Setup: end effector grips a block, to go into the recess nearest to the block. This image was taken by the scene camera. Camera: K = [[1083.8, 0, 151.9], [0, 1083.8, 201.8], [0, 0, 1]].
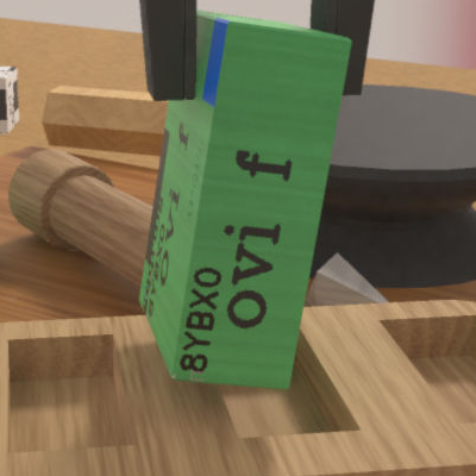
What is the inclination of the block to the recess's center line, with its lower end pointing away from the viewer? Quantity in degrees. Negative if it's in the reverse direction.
-7
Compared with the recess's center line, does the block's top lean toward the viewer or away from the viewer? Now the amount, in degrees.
7 deg away
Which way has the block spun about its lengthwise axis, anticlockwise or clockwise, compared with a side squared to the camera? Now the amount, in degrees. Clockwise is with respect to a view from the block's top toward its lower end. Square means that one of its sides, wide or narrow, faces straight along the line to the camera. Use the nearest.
14 deg anticlockwise
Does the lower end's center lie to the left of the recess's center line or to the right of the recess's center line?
left
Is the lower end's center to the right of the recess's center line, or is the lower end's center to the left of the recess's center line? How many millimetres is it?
13.1 mm left
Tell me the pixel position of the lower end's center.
[206, 342]
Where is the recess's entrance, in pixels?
[271, 375]
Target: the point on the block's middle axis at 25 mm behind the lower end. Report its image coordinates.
[226, 222]
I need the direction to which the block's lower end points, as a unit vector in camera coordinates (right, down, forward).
[-0.14, 0.97, 0.20]
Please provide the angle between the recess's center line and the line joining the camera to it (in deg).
63
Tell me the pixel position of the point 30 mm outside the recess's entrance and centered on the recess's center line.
[276, 235]
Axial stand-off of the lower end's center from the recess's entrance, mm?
6.6 mm
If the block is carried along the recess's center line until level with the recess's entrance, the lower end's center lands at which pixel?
[206, 372]
